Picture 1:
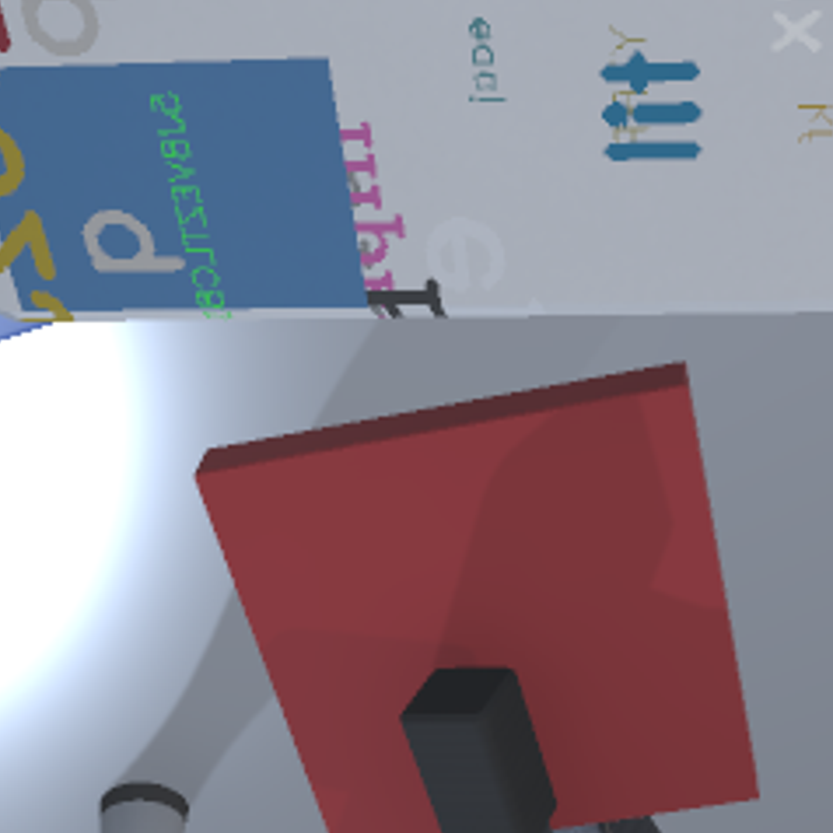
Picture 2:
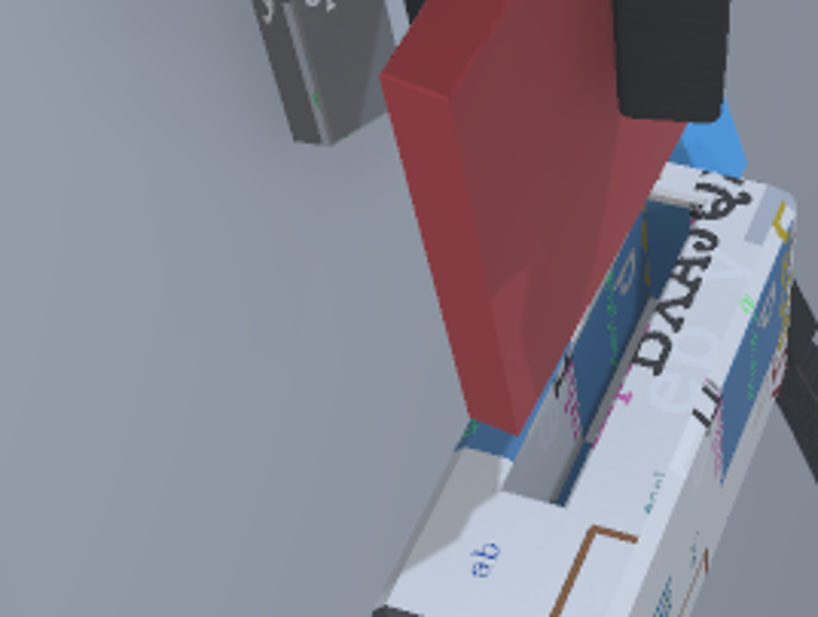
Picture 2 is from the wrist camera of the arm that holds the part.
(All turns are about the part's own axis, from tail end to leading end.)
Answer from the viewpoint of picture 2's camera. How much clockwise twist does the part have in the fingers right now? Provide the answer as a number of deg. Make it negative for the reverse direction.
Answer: 19.1

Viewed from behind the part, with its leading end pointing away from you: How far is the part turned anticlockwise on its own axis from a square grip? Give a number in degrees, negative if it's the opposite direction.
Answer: -19.1
